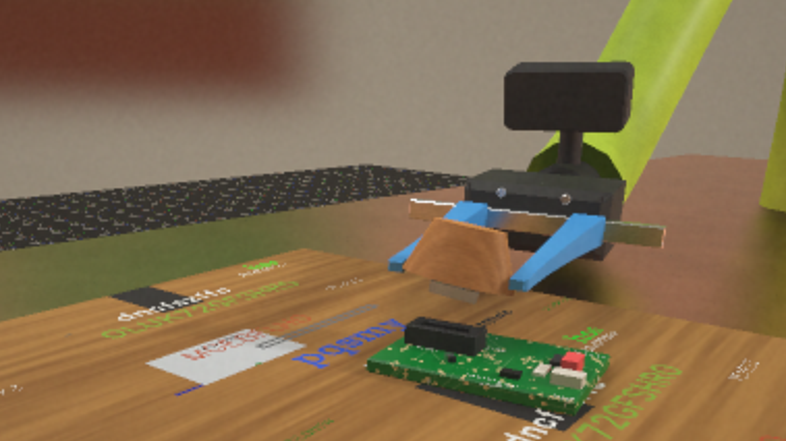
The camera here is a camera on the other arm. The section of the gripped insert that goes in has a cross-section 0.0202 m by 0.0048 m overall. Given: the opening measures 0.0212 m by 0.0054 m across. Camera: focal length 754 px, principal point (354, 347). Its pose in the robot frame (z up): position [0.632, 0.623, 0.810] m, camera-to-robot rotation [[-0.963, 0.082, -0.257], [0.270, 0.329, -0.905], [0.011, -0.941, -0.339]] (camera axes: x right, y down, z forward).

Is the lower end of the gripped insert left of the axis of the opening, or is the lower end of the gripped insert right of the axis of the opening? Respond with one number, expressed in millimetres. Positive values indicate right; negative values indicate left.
2.2

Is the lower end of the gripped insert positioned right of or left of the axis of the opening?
right

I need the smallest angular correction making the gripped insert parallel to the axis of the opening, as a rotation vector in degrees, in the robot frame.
[-1, 11, 0]

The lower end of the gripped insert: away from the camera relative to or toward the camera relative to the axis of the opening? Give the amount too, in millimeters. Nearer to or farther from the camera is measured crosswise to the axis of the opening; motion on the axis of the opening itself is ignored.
Hard to tell from this view: somewhere between 9.0 mm away and 21.0 mm away. A closer look or another angle would help.

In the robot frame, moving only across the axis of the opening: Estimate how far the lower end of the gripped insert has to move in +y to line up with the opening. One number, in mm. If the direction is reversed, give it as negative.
10.7

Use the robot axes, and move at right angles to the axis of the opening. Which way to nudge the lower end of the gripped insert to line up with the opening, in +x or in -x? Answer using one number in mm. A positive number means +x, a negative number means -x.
7.1

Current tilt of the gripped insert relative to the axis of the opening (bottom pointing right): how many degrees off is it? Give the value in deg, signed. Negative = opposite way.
-9.9

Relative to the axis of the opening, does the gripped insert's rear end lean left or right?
right

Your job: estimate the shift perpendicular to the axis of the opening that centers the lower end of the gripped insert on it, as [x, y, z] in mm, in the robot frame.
[7.1, 10.7, 0.0]

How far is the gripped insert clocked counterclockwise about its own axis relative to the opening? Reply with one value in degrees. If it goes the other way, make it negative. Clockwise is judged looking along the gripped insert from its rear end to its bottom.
7.0

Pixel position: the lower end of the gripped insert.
(453, 297)

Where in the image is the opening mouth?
(446, 325)

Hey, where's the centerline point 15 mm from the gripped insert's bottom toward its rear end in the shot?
(461, 261)

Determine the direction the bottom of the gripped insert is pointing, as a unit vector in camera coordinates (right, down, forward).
[-0.19, 0.94, 0.27]

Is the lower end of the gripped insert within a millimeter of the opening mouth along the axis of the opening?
no

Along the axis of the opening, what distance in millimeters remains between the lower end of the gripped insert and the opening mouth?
8.1 mm

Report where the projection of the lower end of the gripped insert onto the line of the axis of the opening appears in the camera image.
(447, 306)

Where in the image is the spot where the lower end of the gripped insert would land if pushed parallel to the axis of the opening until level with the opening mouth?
(452, 316)
